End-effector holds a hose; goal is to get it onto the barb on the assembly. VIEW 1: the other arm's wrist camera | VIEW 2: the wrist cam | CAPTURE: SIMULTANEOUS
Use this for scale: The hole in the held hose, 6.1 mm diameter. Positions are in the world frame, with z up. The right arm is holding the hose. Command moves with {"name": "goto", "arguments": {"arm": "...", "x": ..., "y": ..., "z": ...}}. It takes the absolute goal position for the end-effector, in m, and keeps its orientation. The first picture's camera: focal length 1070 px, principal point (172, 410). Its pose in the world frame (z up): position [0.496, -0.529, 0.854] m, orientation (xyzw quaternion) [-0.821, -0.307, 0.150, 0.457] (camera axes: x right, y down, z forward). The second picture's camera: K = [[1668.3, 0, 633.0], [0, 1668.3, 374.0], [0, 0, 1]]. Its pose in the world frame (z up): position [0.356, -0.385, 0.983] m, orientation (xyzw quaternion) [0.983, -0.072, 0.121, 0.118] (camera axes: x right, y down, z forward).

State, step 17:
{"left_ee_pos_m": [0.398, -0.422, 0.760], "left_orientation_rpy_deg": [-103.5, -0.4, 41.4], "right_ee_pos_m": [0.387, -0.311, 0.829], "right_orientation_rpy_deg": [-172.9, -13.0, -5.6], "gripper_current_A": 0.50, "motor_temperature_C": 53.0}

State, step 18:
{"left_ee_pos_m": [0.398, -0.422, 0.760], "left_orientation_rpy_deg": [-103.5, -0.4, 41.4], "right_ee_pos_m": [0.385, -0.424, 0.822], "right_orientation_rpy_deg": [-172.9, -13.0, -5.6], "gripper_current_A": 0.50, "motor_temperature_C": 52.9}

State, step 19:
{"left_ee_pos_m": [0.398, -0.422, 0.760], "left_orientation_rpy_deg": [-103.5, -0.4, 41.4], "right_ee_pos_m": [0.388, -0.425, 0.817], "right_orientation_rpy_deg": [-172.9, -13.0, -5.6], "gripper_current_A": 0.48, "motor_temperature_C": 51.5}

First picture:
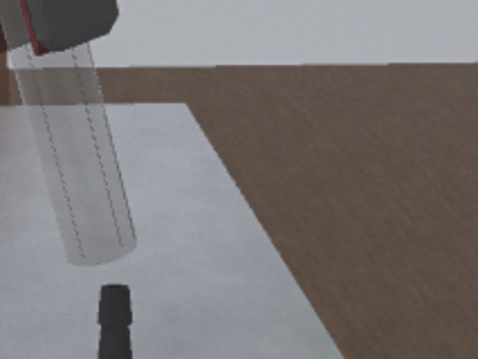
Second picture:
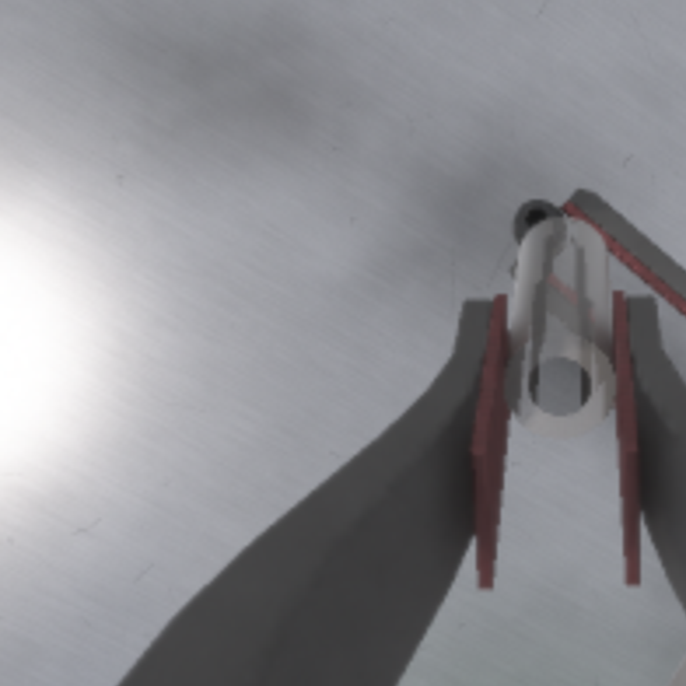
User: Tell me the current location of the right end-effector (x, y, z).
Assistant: [0.388, -0.425, 0.817]

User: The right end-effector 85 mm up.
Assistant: {"name": "goto", "arguments": {"arm": "right", "x": 0.388, "y": -0.425, "z": 0.902}}
